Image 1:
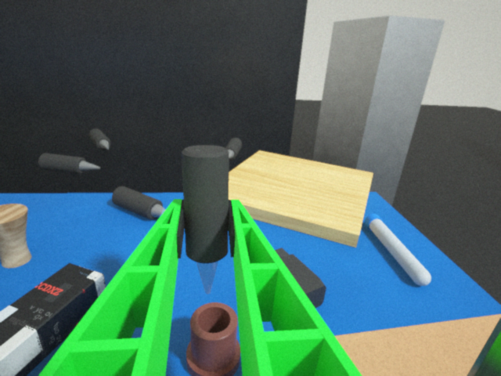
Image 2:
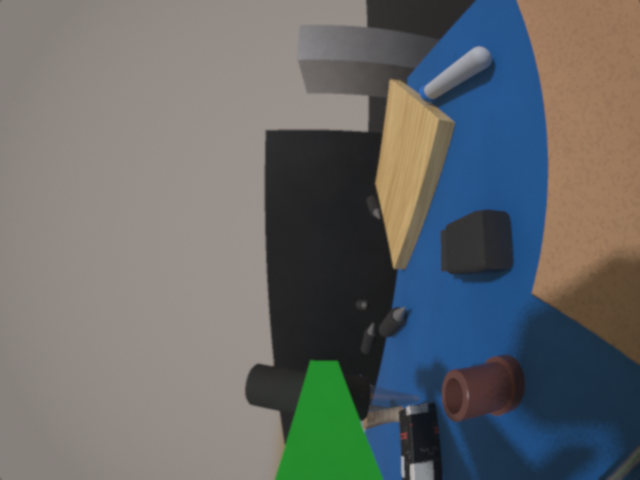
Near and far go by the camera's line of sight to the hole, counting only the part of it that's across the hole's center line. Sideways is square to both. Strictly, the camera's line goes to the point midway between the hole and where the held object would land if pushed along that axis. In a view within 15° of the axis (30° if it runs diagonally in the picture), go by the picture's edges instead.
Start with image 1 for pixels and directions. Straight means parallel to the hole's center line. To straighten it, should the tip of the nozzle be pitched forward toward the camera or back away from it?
The tip should be pitched back away from the camera.

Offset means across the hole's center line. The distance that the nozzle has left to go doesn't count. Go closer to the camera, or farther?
Closer.

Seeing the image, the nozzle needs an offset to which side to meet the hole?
The right

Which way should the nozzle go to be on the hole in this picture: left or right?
right

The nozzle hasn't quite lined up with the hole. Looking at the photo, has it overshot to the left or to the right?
It has overshot to the left.
